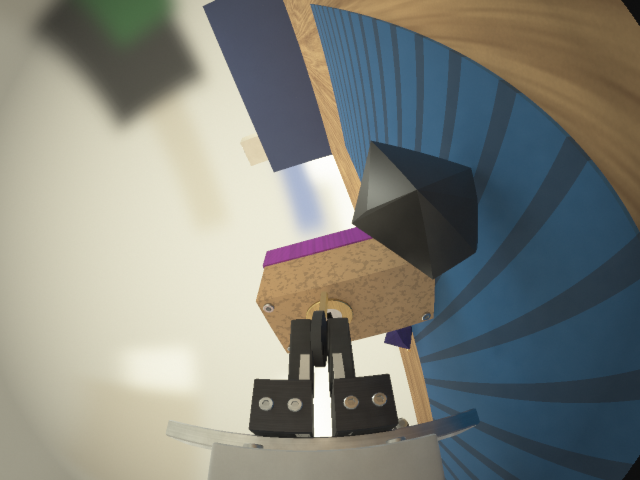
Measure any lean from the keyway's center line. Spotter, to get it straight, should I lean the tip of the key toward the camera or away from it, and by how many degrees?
Toward the camera, 10°

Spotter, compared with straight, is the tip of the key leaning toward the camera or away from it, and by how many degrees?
Away from the camera, 10°

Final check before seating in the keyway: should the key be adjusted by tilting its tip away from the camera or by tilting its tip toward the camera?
It should be adjusted by tilting its tip 10° toward the camera.

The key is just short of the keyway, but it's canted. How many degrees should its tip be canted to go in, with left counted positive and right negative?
+6°

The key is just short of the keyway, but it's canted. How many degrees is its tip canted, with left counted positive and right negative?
-6°

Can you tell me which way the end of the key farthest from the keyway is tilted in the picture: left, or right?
Left

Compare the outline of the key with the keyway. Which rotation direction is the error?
Clockwise

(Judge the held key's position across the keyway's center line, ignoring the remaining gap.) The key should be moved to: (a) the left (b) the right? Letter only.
b

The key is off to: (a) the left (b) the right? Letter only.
a

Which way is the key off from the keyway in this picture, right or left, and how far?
Left, 1.3 mm

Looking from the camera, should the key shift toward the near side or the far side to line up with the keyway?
Far side

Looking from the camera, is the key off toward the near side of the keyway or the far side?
Near side

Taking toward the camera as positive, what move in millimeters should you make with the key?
-18.1 mm
